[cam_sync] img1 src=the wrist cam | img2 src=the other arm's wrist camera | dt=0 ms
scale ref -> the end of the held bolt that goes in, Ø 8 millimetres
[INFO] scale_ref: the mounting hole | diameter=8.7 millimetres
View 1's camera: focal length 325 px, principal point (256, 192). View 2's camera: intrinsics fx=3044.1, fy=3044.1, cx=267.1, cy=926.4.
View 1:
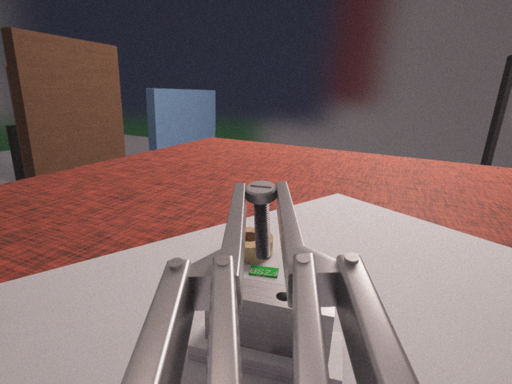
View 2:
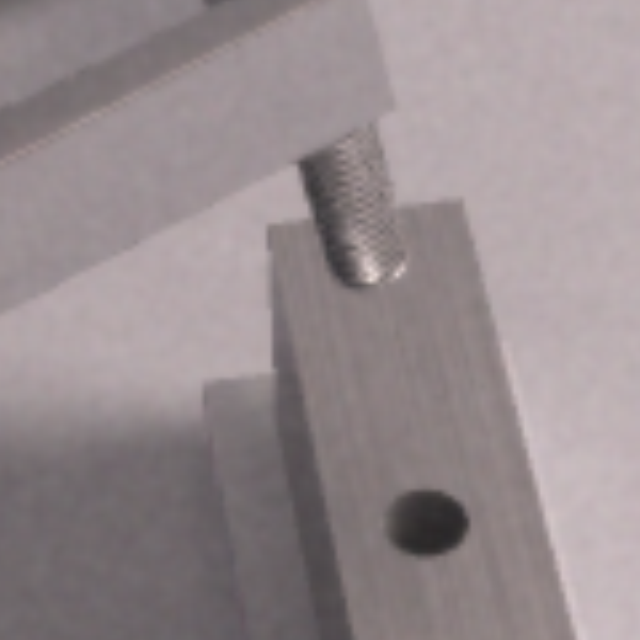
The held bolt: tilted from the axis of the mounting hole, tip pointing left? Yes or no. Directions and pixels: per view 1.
no

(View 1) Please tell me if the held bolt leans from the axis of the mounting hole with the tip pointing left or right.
right

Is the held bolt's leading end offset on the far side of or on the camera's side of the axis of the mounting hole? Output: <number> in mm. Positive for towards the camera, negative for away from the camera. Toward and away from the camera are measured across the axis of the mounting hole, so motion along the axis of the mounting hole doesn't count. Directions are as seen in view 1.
1.6

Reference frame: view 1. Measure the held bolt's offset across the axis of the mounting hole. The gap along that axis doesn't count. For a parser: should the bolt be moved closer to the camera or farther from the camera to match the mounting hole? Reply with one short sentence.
It should be moved farther from the camera.

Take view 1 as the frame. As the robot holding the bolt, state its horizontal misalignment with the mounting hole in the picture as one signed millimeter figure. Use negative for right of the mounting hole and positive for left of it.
+12.6 mm

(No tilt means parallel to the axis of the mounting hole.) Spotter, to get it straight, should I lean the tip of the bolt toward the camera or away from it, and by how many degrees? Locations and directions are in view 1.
Toward the camera, 11°

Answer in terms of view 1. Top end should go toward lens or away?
away
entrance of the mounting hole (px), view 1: (283, 296)
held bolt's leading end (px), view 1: (263, 256)
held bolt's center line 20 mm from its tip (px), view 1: (262, 225)
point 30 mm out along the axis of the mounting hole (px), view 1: (287, 248)
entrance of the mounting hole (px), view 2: (425, 522)
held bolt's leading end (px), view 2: (369, 262)
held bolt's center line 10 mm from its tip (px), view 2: (348, 187)
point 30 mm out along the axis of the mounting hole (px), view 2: (429, 315)
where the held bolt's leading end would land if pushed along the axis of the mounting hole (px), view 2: (370, 435)
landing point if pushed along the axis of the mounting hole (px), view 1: (261, 296)
